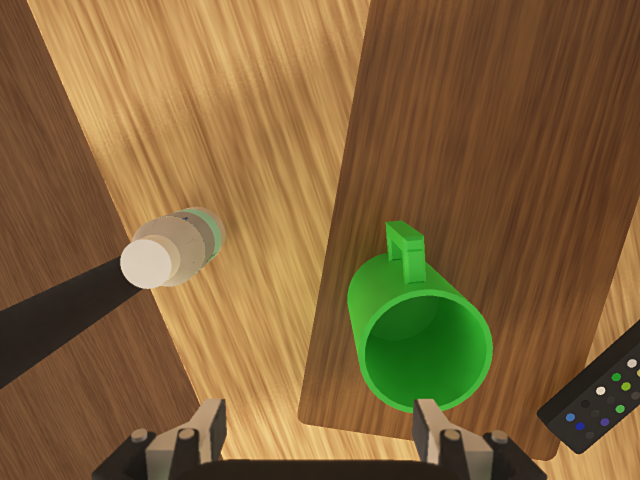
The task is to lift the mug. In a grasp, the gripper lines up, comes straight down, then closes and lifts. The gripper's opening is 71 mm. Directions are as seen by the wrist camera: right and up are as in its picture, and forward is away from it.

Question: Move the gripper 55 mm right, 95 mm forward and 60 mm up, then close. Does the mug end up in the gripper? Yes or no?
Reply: Yes
